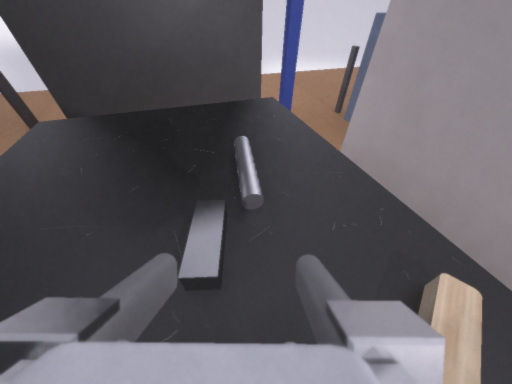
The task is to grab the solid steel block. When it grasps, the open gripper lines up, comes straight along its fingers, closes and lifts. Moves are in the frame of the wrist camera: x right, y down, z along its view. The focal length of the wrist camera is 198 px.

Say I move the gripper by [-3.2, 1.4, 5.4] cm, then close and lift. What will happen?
It's held firmly, and lifts cleanly.
